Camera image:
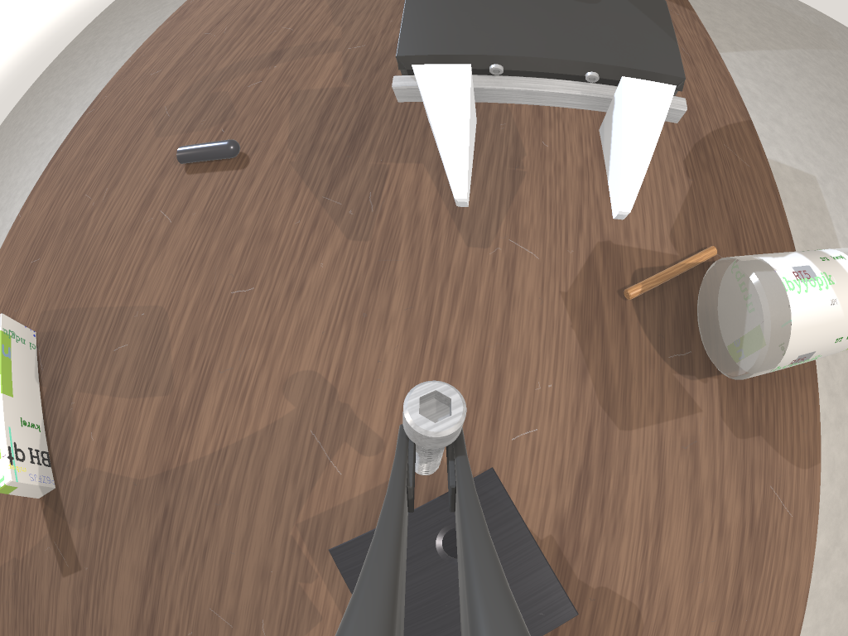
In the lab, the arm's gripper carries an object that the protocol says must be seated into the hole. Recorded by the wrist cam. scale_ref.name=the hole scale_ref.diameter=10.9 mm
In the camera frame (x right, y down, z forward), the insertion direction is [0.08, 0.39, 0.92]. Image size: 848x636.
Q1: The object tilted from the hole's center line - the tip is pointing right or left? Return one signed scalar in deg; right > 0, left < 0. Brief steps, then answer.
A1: Tip at (424, 461)
30 mm back along its center line: (431, 425)
If it were straight, that would be at (416, 454)
The difference has a component of 15.3 px right
At about 3.81 px/mm, that's 15.3 / 3.81 = 4.0 mm
Its tail end leans asin(4.0 / 30) = 8° that way, so its tip points left
Final answer: -8
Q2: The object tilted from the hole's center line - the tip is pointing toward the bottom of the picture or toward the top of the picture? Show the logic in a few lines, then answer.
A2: Tip at (424, 461)
30 mm back along its center line: (431, 425)
If it were straight, that would be at (416, 454)
The difference has a component of 29.7 px toward the top of the picture
At about 3.75 px/mm, that's 29.7 / 3.75 = 7.9 mm
Its tail end leans asin(7.9 / 30) = 15° that way, so its tip points toward the bottom of the picture
Final answer: down
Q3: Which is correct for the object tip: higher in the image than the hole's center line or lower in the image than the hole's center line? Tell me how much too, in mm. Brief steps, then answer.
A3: Tip at (424, 461), hole at (458, 543)
Gap along the axis ≈ 3.8 mm
Pushed straight in, it lands at (425, 462)
Its miss has a component of 81.5 px toward the top of the picture
Scale that way ≈ 2.94 px/mm
Offset = 81.5 / 2.94 = 27.7 mm
Final answer: 27.7 mm higher
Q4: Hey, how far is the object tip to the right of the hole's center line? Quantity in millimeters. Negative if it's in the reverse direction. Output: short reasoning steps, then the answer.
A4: Tip at (424, 461), hole at (458, 543)
Gap along the axis ≈ 3.8 mm
Pushed straight in, it lands at (425, 462)
Its miss has a component of 32.7 px left
Scale that way ≈ 3.03 px/mm
Offset = 32.7 / 3.03 = 10.8 mm
Final answer: -10.8
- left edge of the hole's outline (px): (441, 543)
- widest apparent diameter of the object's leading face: 29 px
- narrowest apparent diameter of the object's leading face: 27 px
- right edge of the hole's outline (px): (475, 543)
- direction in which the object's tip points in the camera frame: [-0.06, 0.62, 0.78]
